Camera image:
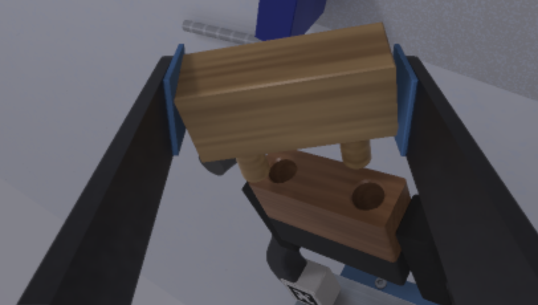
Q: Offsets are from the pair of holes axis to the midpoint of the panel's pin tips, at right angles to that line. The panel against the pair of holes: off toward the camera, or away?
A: away
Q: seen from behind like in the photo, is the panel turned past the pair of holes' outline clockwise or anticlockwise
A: anticlockwise
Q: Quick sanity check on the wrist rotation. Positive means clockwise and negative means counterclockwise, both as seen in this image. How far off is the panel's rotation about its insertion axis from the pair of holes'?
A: -33°
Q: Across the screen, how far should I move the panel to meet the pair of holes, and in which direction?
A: 2.2 mm to the right
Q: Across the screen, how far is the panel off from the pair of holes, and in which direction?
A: 2.2 mm to the left
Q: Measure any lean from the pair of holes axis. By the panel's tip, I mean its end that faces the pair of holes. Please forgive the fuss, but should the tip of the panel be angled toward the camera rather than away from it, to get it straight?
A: Yes
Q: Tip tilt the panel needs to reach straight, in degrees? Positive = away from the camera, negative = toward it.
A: -4°
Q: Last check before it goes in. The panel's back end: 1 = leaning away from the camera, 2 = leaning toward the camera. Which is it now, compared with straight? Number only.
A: 2
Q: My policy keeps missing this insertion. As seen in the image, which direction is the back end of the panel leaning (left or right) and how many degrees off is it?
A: Right, 7 degrees
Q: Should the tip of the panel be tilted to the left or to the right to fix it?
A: The tip should be tilted to the right.
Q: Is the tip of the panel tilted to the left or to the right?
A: The tip is tilted to the left.
